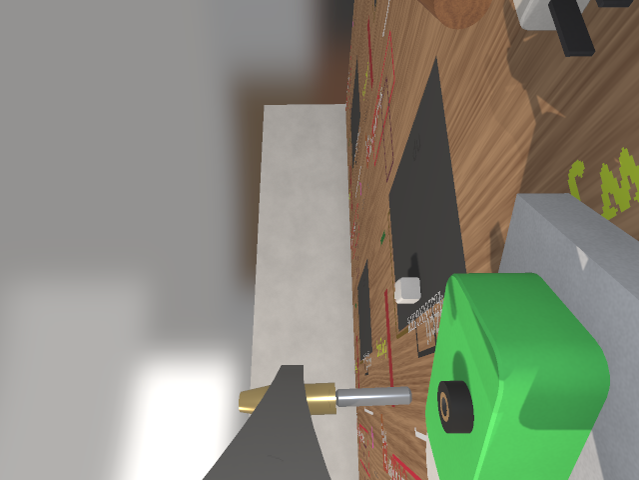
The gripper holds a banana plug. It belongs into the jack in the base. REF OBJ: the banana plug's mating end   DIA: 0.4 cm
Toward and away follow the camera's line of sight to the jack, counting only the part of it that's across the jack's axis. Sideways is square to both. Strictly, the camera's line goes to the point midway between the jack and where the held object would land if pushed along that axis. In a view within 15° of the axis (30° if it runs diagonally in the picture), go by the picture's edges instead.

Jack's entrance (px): (444, 406)
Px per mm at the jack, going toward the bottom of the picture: 4.5
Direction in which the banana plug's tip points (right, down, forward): [1.00, -0.05, -0.02]
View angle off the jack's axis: 74°
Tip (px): (410, 395)
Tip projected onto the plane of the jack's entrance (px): (445, 394)
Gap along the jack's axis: 8.2 mm
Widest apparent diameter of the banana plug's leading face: 12 px
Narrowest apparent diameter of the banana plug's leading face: 2 px
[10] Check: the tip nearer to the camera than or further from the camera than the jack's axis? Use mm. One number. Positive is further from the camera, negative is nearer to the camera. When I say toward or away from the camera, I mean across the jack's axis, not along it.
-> -1.8
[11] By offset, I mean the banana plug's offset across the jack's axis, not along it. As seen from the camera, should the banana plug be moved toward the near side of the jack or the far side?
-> far
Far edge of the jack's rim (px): (441, 406)
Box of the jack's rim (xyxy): [441, 396, 447, 416]
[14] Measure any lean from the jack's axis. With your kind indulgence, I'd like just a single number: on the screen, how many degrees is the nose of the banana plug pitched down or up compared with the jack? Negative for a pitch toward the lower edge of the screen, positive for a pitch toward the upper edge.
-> +2°
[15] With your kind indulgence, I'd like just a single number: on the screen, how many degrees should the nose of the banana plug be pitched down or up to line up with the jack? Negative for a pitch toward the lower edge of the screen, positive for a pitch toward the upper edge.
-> -2°
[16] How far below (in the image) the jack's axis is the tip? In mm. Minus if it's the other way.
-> -2.6
